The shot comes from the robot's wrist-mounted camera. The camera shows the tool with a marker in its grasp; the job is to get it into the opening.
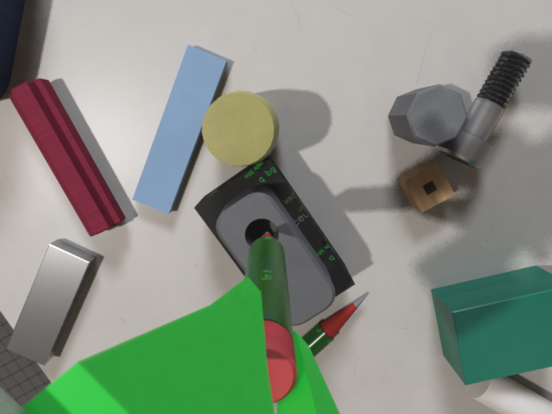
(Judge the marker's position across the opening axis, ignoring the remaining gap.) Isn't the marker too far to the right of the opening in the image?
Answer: Yes
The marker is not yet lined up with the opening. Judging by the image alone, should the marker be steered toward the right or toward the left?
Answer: Toward the left
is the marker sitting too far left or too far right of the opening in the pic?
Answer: too far right
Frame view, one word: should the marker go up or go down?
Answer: down
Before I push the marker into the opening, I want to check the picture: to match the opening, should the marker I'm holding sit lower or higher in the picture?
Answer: lower
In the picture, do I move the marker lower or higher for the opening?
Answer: Move it lower in the picture.
